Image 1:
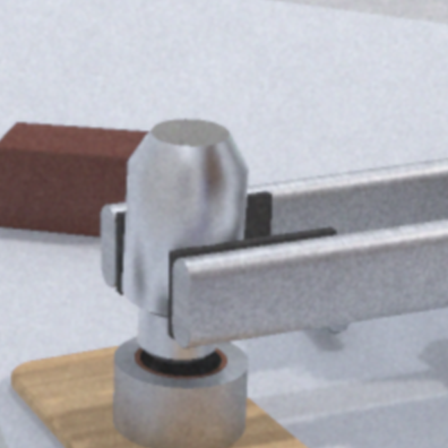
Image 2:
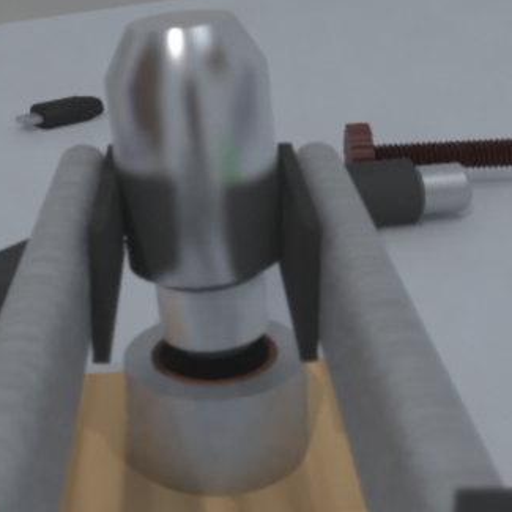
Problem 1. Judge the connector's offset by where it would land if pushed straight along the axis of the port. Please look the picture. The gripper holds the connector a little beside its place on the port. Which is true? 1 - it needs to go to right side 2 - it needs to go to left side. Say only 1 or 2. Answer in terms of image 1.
1
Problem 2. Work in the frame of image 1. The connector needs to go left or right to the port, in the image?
Right
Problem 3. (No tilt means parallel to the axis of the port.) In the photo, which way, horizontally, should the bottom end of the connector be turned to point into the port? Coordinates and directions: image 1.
Right
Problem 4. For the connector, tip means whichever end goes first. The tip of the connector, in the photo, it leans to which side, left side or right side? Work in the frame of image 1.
left
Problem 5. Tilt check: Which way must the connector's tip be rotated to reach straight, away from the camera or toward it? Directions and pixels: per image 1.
The tip must be rotated 3.0° toward the camera.
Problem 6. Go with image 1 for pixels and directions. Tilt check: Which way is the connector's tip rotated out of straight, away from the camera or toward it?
The tip is rotated 3.0° away from the camera.
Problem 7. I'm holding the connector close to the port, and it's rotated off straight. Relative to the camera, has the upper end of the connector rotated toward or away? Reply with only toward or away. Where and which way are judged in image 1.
toward
